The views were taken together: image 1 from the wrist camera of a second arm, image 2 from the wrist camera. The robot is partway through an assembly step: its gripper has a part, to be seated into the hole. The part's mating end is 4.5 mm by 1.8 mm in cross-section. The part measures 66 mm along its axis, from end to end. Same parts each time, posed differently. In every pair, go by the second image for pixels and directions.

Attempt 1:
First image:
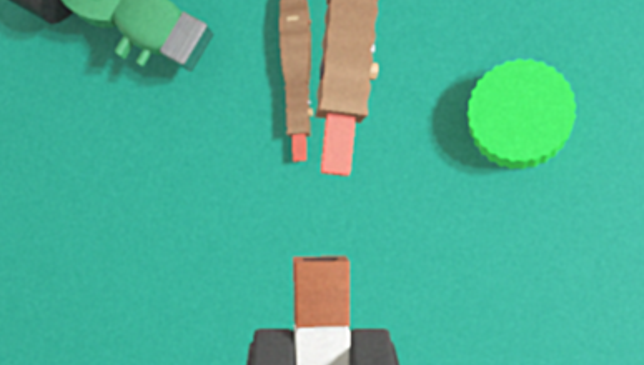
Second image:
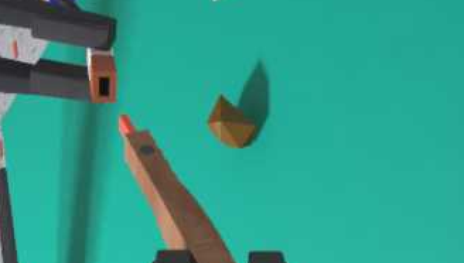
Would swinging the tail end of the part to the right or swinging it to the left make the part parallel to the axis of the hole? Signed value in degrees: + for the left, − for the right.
12
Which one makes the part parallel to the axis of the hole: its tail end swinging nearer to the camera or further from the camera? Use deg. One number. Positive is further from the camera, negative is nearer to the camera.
-10
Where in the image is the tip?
[122, 121]
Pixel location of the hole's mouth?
[104, 86]
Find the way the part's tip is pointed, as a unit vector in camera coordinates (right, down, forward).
[-0.40, -0.62, 0.67]

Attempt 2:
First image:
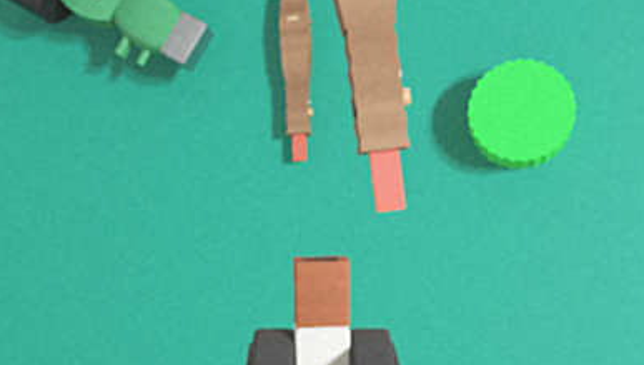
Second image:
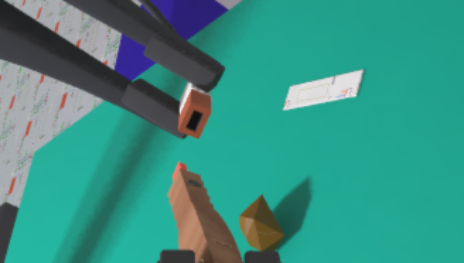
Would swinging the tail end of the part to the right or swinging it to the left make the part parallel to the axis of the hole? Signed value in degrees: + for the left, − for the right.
9
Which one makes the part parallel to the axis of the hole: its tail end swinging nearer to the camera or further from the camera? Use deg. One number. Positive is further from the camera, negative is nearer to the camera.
3
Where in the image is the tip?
[178, 170]
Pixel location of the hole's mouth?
[194, 121]
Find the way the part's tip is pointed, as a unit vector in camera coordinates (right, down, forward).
[-0.17, -0.40, 0.90]

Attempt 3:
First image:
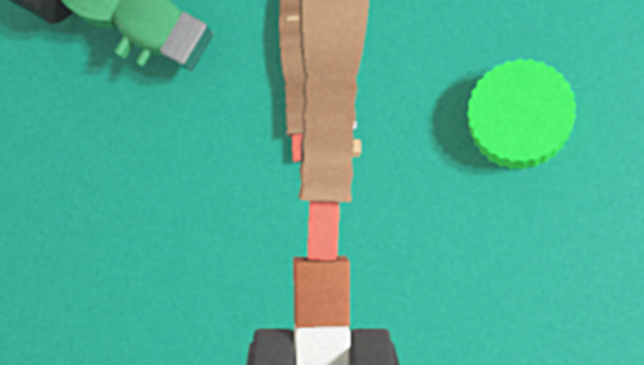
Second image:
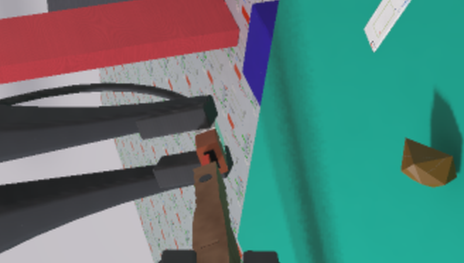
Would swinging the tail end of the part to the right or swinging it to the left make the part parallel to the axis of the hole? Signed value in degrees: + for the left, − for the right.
0
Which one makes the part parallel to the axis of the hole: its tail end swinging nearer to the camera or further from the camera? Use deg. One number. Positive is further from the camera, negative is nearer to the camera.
-3
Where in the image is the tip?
[208, 162]
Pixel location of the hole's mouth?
[212, 160]
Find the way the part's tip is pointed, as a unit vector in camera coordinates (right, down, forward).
[-0.04, -0.44, 0.90]

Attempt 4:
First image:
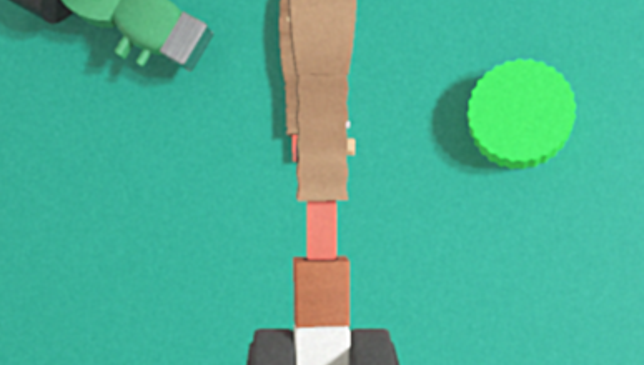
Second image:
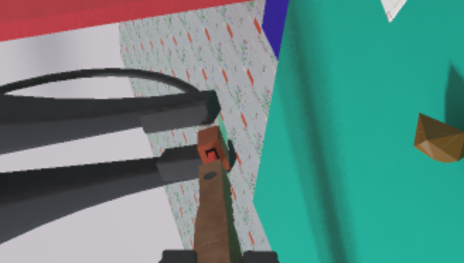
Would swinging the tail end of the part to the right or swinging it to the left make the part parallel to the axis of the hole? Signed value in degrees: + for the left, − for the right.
0
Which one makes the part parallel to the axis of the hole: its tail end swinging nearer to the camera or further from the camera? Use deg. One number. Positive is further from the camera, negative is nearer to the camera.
-1
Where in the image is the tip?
[213, 159]
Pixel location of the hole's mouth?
[213, 158]
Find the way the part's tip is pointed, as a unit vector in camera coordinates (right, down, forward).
[-0.01, -0.45, 0.89]

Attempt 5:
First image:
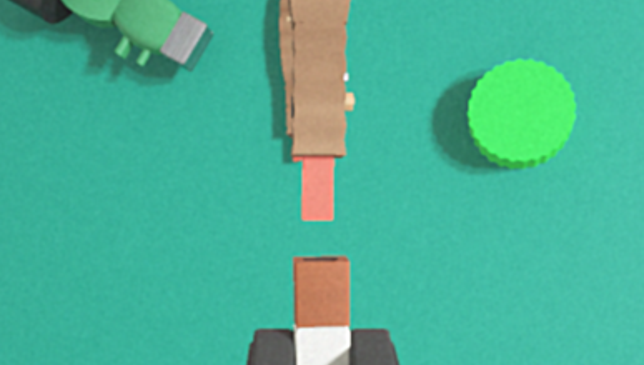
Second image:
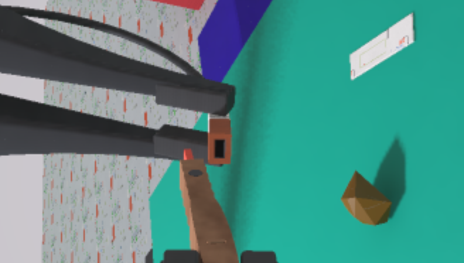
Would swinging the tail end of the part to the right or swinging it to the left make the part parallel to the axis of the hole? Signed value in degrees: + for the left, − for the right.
8
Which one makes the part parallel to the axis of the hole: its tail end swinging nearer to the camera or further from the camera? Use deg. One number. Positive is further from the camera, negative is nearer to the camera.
-2
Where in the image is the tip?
[187, 156]
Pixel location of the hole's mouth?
[219, 149]
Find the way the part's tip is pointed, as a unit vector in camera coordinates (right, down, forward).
[-0.13, -0.47, 0.87]
